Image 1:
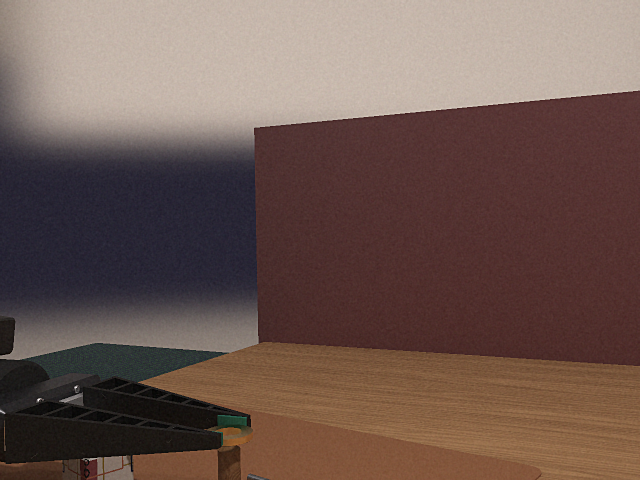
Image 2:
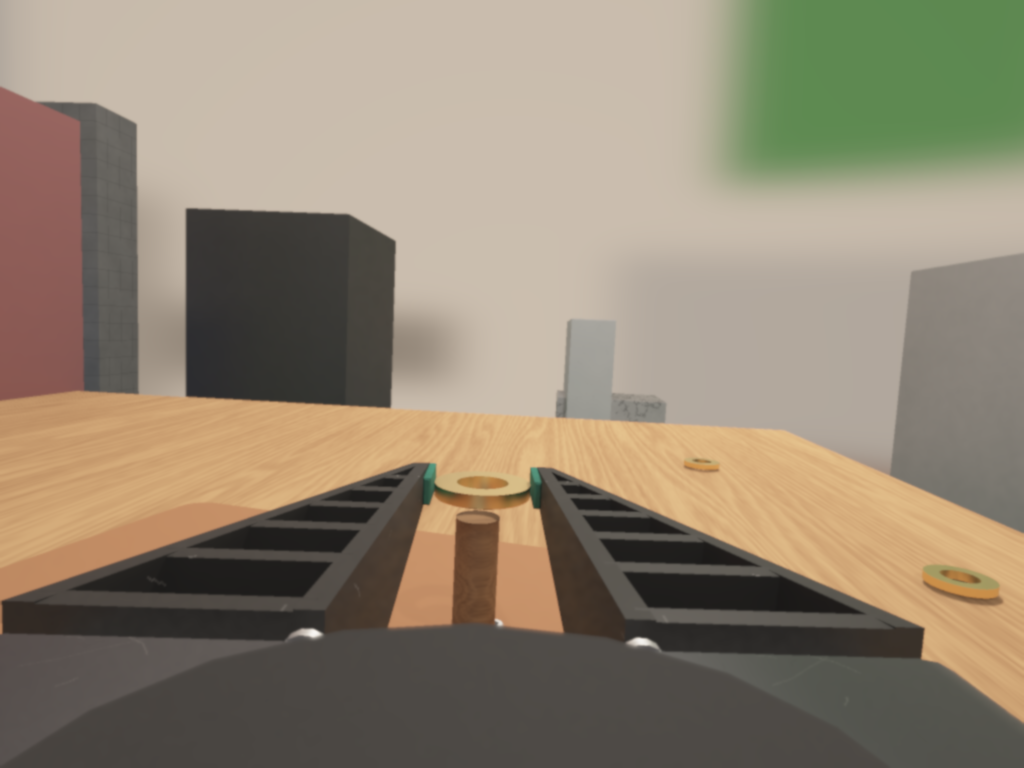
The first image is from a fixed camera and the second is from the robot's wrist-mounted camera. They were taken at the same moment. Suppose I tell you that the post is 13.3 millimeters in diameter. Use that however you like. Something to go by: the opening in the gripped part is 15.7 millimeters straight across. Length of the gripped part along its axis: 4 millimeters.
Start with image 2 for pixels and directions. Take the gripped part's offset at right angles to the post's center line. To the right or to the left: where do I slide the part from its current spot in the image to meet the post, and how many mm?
To the left, 1.0 mm
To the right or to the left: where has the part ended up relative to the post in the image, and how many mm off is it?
To the right, 1.0 mm
